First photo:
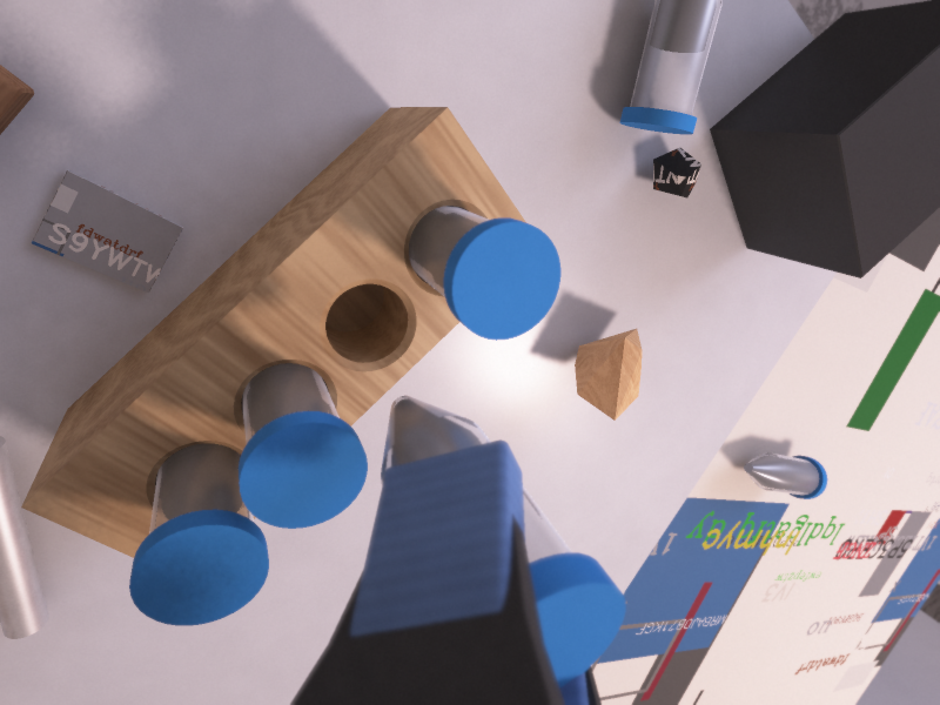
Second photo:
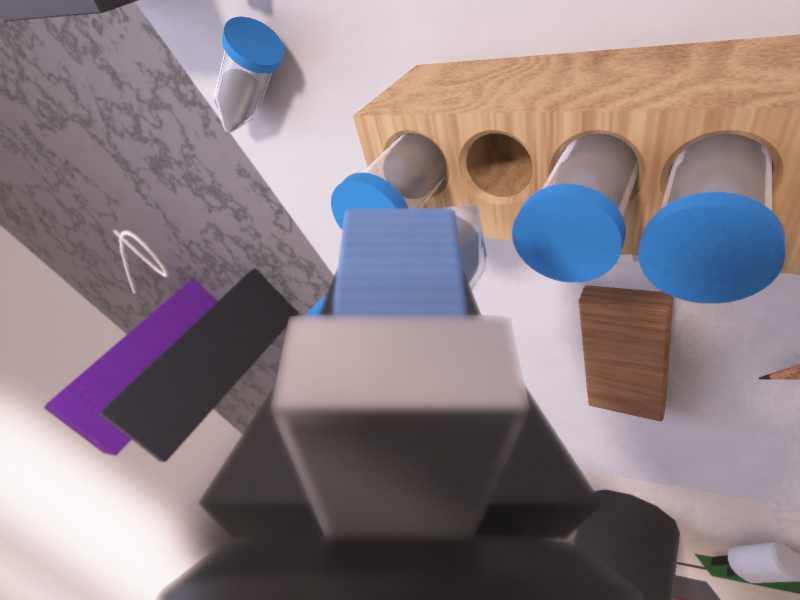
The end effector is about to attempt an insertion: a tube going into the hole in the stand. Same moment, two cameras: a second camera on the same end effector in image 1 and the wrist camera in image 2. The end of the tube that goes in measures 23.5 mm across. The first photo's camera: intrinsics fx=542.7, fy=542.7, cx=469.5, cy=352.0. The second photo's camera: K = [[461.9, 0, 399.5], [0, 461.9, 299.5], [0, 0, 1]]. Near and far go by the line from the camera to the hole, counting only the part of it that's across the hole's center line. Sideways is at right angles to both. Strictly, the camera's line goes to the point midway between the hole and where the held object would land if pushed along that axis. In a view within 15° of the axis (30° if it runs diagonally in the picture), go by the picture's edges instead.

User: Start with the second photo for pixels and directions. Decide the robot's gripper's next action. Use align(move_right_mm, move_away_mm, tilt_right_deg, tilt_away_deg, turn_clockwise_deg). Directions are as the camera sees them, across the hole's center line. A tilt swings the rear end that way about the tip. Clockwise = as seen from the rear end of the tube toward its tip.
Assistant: align(-1.5, 7.4, 1, 7, 0)
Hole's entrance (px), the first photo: (369, 326)
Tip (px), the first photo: (403, 406)
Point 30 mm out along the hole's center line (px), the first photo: (400, 369)
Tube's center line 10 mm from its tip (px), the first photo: (417, 431)
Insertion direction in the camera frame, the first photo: [-0.40, -0.38, 0.83]
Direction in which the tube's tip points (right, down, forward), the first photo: [-0.42, -0.48, 0.77]
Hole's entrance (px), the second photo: (496, 169)
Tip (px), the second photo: (470, 213)
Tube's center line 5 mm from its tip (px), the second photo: (464, 221)
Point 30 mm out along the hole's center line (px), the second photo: (461, 217)
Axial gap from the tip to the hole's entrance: 34.5 mm
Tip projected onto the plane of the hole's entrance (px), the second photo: (511, 156)
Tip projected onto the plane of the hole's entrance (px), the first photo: (367, 351)
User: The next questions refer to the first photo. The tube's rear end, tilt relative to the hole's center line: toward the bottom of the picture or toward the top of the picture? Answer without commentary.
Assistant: Down
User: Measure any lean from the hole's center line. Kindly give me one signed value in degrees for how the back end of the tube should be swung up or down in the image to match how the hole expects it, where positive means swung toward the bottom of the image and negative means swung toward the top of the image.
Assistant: -7°
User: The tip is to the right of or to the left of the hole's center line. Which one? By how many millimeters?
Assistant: 1.3 mm left
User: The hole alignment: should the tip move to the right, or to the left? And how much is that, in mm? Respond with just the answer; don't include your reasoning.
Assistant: 1.3 mm right
